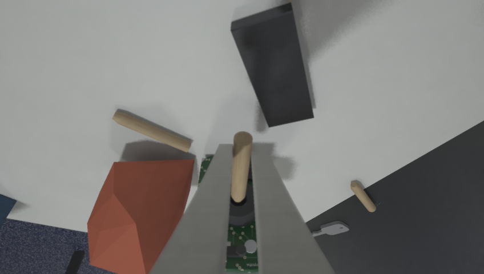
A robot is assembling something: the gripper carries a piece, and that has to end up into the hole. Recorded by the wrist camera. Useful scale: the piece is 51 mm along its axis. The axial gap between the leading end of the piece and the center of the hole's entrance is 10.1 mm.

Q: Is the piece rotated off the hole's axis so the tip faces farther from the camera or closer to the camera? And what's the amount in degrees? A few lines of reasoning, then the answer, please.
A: If it were straight, the piece would be seen about 28° from end-on
It's seen about 27° from end-on
Its rear end leans 28 - 27 = 1° closer to the camera, so its tip points farther from the camera
Answer: farther, 1°

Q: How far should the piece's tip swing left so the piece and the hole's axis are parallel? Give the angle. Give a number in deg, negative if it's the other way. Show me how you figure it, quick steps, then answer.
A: Tip at [237, 198]
50 mm back along its center line: [243, 140]
If it were straight, that would be at [236, 139]
The difference has a component of 6.5 px right
At about 2.44 px/mm, that's 6.5 / 2.44 = 2.7 mm
Its rear end leans asin(2.7 / 50) = 3° that way, so its tip points left
Answer: -3

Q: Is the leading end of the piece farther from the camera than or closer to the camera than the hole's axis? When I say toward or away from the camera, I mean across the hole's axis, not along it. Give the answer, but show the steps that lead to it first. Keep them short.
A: Tip at [237, 198], hole at [238, 198]
Gap along the axis ≈ 10.1 mm
Pushed straight in, it lands at [238, 206]
Its miss has a component of 8.4 px closer to the camera
Scale that way ≈ 1.56 px/mm
Offset = 8.4 / 1.56 = 5.4 mm
Answer: closer
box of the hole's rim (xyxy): [230, 190, 246, 205]
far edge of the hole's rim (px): [238, 190]
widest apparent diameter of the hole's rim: 17 px
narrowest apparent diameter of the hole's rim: 15 px
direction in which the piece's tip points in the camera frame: [-0.05, 0.65, 0.76]
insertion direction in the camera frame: [0.00, 0.65, 0.76]
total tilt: 3°
